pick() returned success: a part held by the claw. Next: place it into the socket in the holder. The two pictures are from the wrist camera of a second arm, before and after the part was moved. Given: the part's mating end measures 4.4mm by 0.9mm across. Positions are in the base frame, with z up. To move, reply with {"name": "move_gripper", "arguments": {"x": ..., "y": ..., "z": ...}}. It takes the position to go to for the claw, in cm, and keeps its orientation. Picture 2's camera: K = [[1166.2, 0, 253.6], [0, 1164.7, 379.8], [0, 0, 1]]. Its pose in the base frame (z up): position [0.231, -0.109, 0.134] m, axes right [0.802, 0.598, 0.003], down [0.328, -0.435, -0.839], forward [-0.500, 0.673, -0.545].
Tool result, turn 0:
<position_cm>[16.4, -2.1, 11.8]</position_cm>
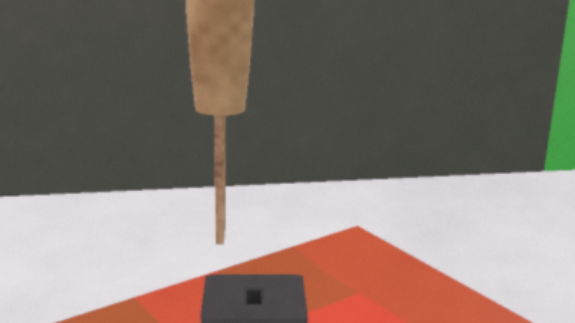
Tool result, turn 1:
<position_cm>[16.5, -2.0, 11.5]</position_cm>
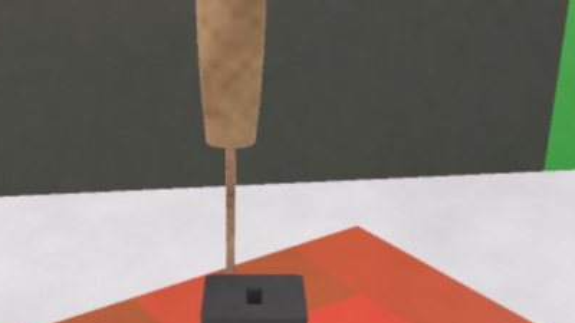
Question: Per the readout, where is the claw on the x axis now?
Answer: 16.5

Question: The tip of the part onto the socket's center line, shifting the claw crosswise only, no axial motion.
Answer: {"name": "move_gripper", "arguments": {"x": 17.0, "y": -2.2, "z": 11.6}}
